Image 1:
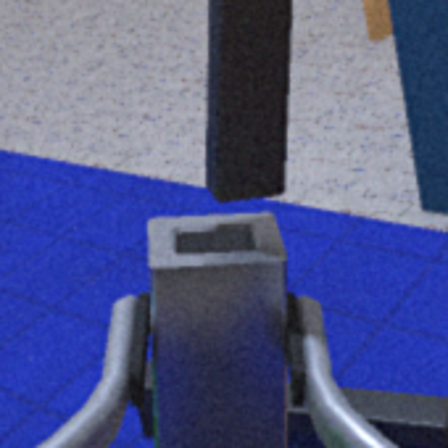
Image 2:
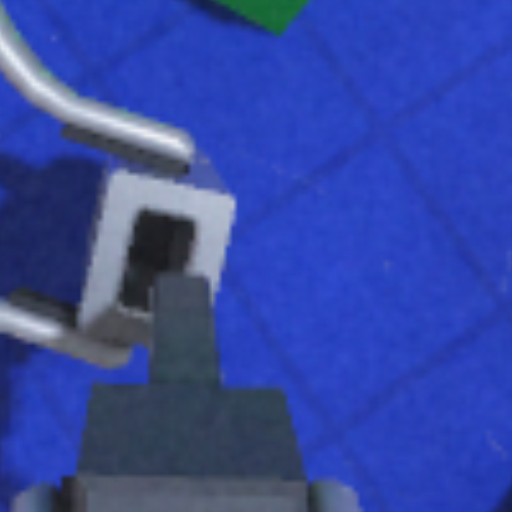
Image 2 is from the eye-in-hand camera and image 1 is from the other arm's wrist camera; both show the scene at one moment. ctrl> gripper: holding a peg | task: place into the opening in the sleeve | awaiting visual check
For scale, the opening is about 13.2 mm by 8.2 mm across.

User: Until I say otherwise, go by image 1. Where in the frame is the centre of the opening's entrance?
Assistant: (214, 238)

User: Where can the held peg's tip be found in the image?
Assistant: (244, 191)

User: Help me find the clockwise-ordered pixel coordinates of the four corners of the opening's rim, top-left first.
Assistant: (174, 228), (251, 225), (257, 248), (175, 252)

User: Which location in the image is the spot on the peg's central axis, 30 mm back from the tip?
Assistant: (249, 20)

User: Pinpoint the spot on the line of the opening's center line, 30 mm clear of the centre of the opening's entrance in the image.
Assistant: (211, 63)

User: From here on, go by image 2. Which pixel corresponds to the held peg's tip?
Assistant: (180, 321)

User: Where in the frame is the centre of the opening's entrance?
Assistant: (156, 264)

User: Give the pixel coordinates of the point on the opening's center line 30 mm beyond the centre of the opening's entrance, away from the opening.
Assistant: (163, 304)

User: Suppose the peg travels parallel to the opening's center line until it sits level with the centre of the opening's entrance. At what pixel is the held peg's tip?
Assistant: (179, 312)

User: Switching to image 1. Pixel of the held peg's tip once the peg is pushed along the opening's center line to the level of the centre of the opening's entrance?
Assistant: (245, 224)

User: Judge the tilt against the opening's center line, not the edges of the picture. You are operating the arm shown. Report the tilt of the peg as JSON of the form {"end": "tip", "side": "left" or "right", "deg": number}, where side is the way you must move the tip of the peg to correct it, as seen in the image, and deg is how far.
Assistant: {"end": "tip", "side": "right", "deg": 2}

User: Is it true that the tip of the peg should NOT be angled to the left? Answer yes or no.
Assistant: yes

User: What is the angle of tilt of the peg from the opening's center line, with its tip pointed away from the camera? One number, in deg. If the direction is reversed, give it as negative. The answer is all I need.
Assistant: 1

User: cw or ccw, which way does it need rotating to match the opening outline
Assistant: cw

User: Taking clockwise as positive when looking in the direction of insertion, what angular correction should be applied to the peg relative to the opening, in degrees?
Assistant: 12°

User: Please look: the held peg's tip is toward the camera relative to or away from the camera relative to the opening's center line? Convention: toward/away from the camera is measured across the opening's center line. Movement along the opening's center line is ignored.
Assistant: Away

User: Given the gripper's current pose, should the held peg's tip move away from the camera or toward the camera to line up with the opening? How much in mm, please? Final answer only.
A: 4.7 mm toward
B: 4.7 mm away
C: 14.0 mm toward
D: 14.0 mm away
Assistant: A

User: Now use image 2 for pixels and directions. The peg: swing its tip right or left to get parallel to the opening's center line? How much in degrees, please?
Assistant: Left, 2°

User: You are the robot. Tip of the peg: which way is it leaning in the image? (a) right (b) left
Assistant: a
